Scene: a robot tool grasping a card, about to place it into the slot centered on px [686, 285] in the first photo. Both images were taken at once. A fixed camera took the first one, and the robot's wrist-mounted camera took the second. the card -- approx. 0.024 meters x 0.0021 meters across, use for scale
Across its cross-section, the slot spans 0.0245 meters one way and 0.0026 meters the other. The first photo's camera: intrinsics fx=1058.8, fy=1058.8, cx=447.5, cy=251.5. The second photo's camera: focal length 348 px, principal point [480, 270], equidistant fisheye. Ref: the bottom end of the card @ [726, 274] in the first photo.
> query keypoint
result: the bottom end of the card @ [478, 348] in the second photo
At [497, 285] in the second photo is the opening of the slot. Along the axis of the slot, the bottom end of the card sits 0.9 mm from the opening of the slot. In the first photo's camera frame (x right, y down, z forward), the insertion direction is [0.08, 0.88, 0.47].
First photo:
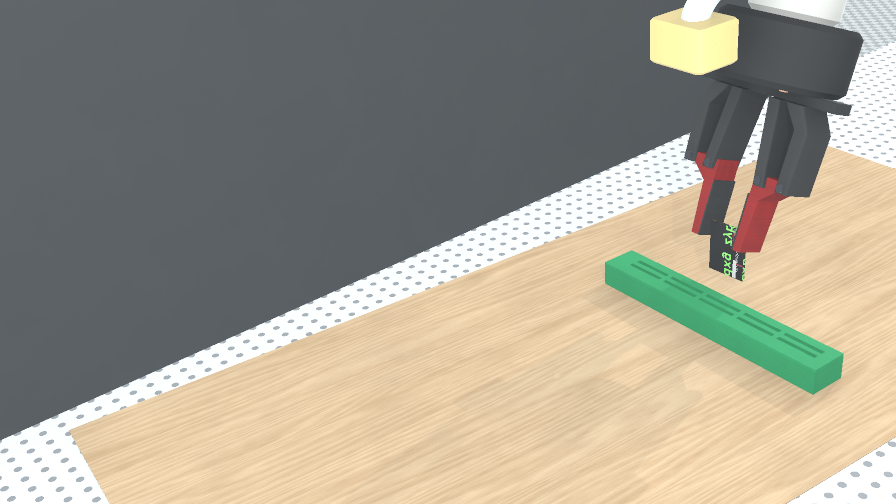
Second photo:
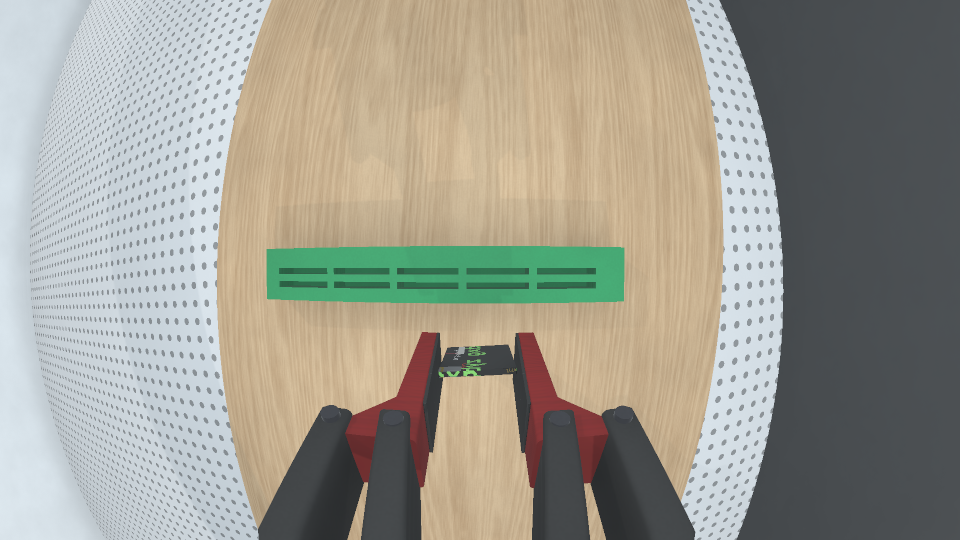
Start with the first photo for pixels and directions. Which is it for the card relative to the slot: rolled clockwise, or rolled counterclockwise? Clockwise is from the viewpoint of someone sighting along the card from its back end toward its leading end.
counterclockwise
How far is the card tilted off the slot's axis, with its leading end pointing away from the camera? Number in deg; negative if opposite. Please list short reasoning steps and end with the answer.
Leading end at [726, 274]
30 mm back along its center line: [728, 228]
If it were straight, that would be at [728, 228]
The difference has a component of 0.0 px toward the camera
At about 0.79 px/mm, that's 0.0 / 0.79 = 0.0 mm
Its back end leans asin(0.0 / 30) = 0° that way
Answer: 0
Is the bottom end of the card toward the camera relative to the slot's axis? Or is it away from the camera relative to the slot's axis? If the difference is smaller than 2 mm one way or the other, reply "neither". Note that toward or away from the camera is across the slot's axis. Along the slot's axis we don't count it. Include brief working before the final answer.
Leading end at [726, 274], slot at [686, 285]
Gap along the axis ≈ 0.9 mm
Pushed straight in, it lands at [726, 275]
Its miss has a component of 11.4 px away from the camera
Scale that way ≈ 0.85 px/mm
Offset = 11.4 / 0.85 = 13.4 mm
Answer: away
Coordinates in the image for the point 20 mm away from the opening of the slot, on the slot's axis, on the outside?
[687, 254]
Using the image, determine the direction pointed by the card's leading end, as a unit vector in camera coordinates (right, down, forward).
[0.08, 0.88, 0.47]
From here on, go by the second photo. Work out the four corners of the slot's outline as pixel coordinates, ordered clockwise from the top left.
[466, 282], [529, 282], [529, 289], [466, 289]
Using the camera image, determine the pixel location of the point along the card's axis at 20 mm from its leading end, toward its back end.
[477, 362]
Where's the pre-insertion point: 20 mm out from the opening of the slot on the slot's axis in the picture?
[501, 289]
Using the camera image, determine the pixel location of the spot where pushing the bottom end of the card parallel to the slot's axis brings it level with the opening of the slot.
[478, 348]
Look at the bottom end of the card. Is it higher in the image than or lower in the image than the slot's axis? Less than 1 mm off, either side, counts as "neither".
lower
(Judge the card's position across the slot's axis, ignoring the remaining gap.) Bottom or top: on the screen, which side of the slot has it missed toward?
bottom
